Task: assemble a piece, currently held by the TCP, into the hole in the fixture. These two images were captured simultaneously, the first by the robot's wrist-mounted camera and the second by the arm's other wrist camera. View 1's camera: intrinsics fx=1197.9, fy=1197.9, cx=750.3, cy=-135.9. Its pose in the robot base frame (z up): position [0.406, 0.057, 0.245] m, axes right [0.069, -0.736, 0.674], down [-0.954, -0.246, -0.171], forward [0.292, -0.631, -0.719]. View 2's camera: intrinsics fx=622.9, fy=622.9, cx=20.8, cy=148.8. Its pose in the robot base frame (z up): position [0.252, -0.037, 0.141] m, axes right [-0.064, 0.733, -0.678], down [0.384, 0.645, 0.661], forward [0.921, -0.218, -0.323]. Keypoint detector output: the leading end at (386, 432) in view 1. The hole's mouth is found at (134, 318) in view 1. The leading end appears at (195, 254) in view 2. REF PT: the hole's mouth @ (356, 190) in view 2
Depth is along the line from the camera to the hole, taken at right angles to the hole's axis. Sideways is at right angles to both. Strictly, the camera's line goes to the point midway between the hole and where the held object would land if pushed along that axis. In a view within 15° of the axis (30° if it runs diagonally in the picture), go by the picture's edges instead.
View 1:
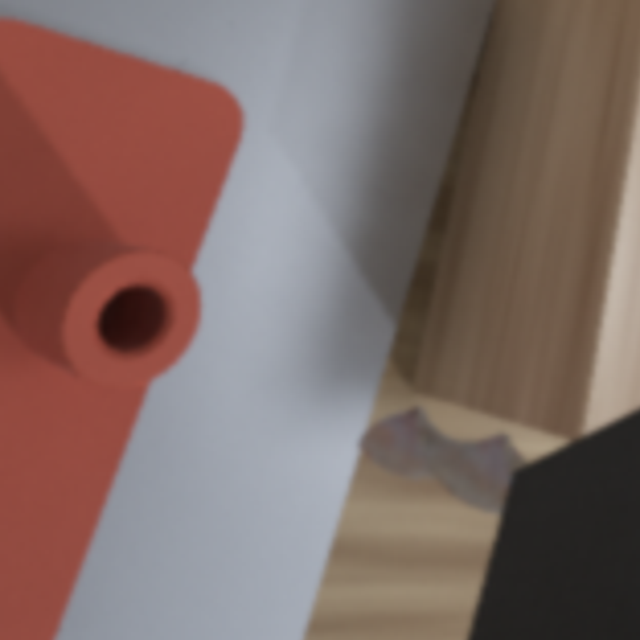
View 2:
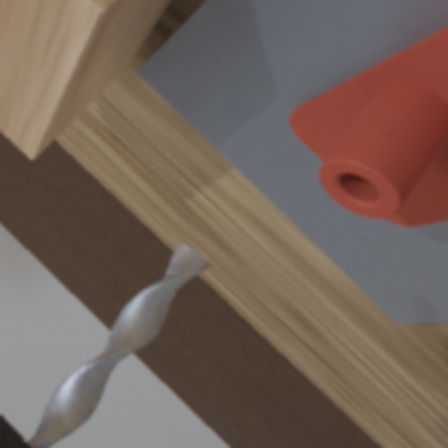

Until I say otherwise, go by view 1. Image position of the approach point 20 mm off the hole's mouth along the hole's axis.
(179, 333)
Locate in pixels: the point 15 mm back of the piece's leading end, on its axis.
(443, 453)
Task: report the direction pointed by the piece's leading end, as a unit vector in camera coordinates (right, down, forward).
[-0.67, 0.17, 0.72]
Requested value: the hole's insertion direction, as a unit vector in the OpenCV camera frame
[-0.67, 0.17, 0.72]
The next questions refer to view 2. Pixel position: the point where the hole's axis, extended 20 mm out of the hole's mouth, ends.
(313, 249)
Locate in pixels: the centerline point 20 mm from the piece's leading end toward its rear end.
(136, 325)
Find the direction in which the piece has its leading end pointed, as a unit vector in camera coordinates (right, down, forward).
[0.68, -0.66, 0.32]
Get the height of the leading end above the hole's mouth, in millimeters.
43.8
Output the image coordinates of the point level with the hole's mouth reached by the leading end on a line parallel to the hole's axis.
(305, 119)
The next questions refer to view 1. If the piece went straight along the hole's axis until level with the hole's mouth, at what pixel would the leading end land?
(258, 384)
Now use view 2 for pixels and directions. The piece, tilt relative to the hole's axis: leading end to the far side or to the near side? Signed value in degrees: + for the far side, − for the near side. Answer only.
0
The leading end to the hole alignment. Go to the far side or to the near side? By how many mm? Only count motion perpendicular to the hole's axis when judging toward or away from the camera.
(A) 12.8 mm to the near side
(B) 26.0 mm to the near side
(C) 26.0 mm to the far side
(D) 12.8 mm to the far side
D
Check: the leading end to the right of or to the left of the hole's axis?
left
